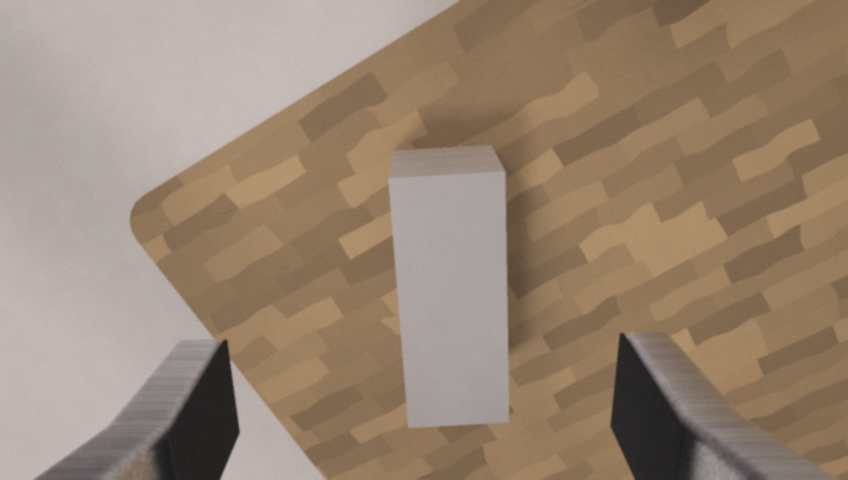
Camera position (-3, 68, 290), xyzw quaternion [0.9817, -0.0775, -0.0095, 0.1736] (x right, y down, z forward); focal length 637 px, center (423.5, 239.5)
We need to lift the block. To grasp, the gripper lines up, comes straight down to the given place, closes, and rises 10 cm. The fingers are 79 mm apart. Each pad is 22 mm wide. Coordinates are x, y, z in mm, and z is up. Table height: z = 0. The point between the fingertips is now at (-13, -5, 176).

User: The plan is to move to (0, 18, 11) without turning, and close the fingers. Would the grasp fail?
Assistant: Yes.

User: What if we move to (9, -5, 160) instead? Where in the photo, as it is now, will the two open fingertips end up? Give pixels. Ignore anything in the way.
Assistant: (347, 333) and (690, 328)

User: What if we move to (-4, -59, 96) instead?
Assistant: (359, 386) and (581, 382)
